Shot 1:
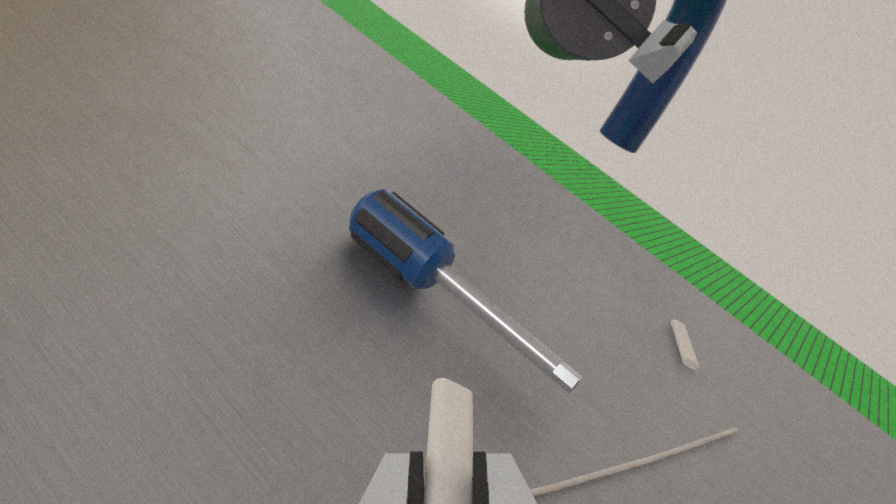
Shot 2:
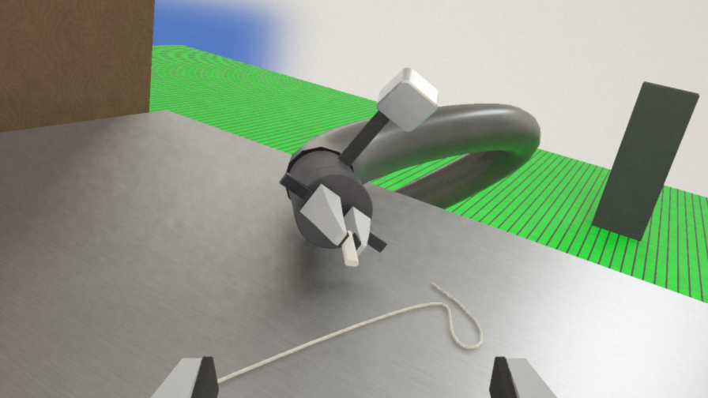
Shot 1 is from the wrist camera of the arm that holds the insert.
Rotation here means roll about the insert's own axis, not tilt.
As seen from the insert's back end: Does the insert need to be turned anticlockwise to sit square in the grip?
Yes
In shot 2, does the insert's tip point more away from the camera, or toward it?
Toward
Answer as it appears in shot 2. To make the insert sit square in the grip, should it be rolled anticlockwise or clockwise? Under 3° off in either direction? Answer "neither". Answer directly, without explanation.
Clockwise
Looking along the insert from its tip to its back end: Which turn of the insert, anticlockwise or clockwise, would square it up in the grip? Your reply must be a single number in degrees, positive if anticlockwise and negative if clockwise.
-29
